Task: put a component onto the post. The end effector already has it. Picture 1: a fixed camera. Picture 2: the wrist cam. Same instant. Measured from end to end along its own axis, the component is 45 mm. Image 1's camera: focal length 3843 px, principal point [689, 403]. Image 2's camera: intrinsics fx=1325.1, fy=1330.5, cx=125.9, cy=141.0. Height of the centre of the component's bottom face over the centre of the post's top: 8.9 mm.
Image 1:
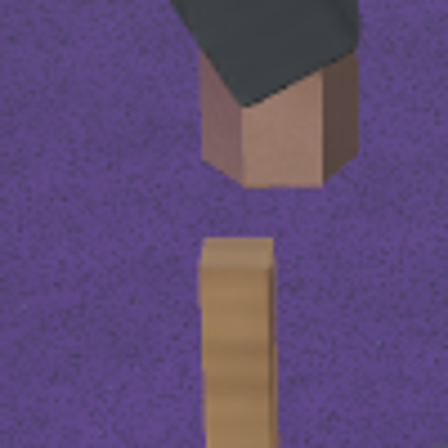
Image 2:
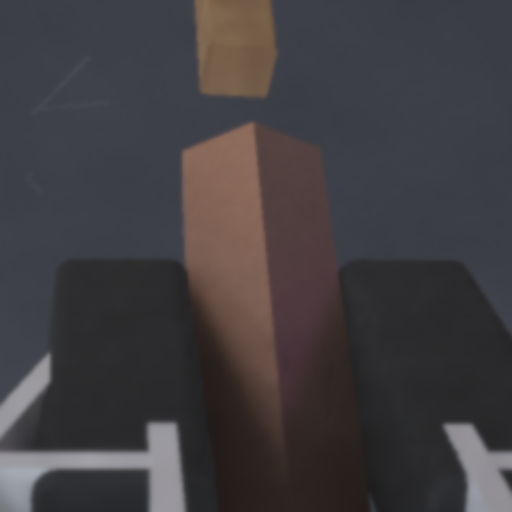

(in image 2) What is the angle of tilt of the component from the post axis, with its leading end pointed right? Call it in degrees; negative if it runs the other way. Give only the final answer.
0.0

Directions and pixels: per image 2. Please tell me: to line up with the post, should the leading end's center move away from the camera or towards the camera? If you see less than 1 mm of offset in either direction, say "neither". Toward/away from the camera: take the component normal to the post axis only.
Towards

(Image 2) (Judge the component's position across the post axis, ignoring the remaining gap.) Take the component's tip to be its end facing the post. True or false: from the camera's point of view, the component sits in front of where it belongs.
False

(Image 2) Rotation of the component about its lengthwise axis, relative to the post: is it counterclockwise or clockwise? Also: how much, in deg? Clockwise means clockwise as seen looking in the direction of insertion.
6.6° counterclockwise

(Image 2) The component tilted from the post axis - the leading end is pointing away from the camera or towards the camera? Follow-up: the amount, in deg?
0.0°
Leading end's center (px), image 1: [280, 158]
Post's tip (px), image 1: [236, 252]
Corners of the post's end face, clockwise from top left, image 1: [204, 236], [274, 237], [269, 269], [198, 267]
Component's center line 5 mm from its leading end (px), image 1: [279, 108]
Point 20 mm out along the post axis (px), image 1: [230, 49]
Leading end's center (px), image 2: [249, 173]
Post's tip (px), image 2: [238, 71]
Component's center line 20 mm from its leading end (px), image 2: [266, 361]
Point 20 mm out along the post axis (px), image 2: [253, 240]
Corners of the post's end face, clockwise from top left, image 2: [208, 43], [277, 48], [266, 97], [199, 93]
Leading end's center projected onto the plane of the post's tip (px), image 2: [243, 103]
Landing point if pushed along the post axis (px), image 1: [282, 248]
